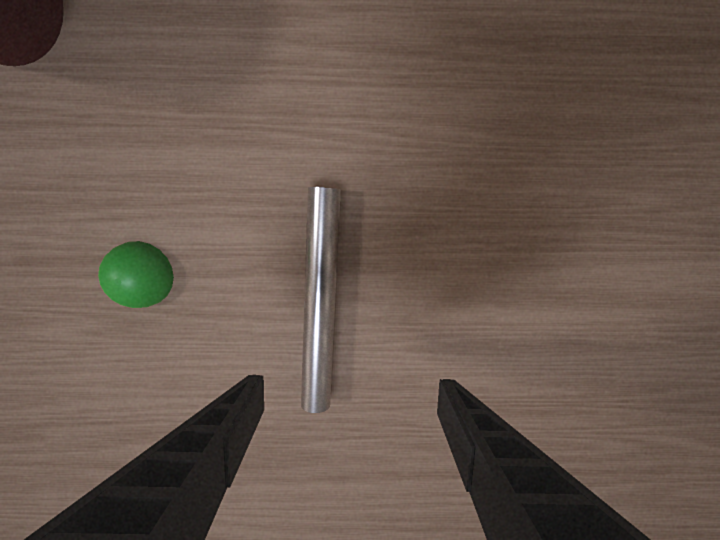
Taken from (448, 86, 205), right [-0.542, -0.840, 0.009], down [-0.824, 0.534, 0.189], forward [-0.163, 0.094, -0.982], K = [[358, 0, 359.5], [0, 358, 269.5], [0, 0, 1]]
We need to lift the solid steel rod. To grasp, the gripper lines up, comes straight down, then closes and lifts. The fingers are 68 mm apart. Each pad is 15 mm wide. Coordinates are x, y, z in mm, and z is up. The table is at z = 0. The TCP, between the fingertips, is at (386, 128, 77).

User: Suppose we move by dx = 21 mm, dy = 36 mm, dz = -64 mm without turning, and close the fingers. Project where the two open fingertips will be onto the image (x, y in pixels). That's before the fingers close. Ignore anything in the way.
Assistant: (218, 336) and (339, 338)

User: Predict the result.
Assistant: It slips out of the fingers as they lift.

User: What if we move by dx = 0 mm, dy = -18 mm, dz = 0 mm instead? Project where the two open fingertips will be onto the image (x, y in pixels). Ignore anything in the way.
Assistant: (302, 369) and (478, 373)
